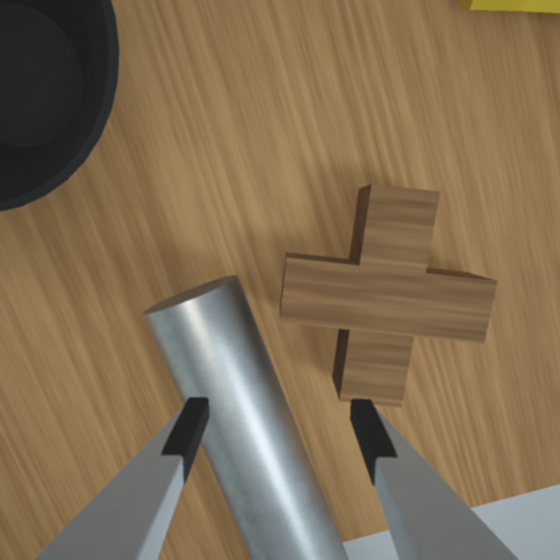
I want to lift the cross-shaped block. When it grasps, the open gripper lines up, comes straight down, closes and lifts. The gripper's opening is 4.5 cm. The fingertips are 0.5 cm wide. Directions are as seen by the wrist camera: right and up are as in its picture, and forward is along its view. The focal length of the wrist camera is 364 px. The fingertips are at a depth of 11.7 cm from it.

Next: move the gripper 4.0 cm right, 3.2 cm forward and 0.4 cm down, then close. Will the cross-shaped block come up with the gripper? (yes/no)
no

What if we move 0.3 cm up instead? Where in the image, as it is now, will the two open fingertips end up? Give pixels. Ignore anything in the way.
[209, 397] and [349, 398]

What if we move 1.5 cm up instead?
[209, 361] and [349, 363]

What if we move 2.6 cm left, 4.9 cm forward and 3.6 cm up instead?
[173, 291] and [272, 292]

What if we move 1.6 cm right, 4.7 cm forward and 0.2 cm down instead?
[265, 375] and [365, 376]

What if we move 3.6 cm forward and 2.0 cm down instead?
[226, 425] and [333, 426]

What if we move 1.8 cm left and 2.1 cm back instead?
[124, 435] and [295, 437]
